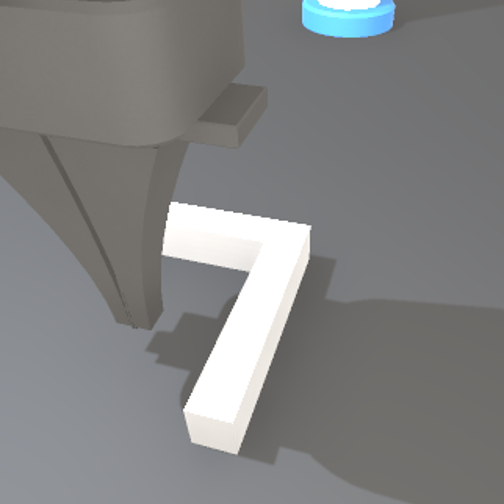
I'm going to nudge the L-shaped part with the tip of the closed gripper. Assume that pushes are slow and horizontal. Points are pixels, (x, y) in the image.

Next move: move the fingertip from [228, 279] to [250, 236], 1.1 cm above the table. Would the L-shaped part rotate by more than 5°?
No.
